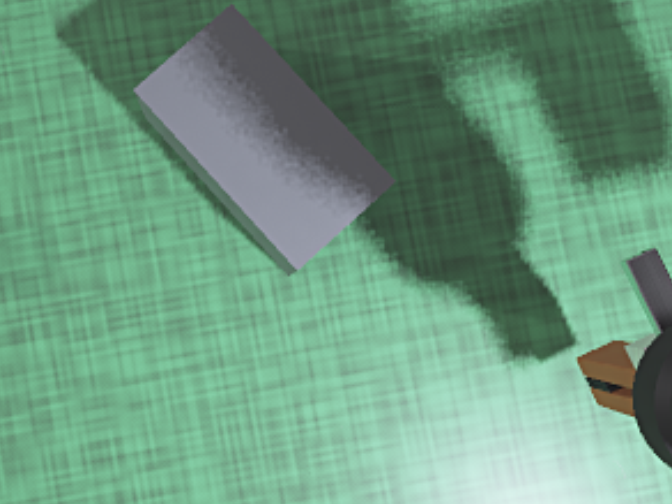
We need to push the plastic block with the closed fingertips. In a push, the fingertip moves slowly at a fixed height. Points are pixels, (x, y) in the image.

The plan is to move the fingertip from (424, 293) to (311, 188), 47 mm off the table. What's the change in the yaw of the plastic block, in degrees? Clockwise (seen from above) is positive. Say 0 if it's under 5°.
0
